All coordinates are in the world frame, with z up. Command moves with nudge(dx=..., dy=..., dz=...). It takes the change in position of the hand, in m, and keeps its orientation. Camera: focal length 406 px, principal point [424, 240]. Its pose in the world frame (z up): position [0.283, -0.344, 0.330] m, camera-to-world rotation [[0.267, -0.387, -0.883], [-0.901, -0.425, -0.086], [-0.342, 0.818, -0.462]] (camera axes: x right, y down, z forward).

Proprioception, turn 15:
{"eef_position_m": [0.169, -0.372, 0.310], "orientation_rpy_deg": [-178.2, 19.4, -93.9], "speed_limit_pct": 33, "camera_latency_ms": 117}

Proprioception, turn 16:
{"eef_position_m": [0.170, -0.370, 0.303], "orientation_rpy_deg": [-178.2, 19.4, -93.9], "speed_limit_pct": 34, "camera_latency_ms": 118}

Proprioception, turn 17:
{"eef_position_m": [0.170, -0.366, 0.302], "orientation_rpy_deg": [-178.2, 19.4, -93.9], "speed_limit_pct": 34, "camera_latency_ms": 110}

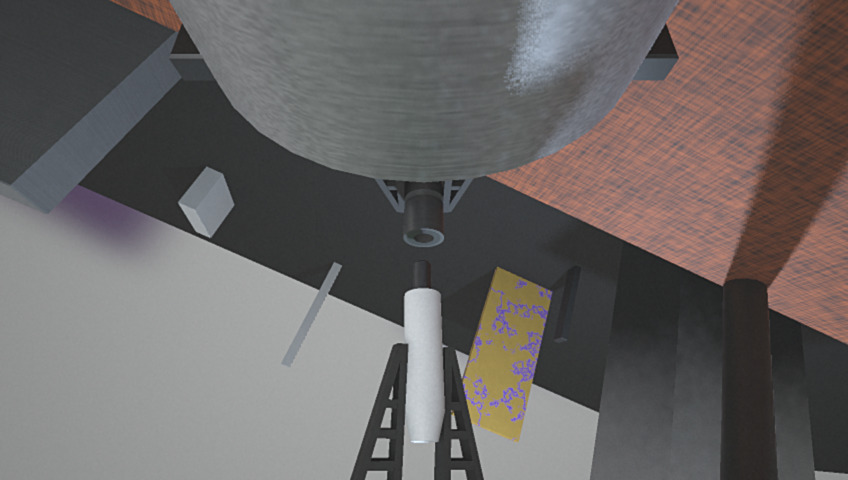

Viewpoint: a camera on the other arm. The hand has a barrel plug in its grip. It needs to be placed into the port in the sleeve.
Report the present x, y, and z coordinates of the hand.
[0.170, -0.366, 0.302]
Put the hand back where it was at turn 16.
nudge(dx=0.000, dy=-0.004, dz=0.001)
